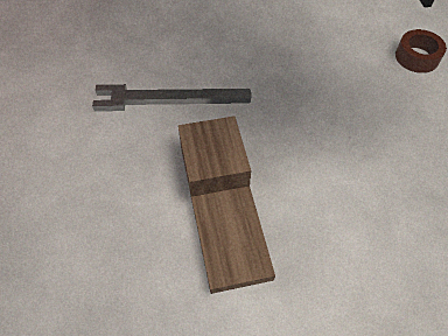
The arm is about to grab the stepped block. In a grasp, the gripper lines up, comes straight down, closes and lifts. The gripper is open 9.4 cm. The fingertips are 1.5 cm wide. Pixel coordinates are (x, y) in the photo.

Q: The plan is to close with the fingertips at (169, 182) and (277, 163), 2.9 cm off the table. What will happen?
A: It's held firmly, and lifts cleanly.
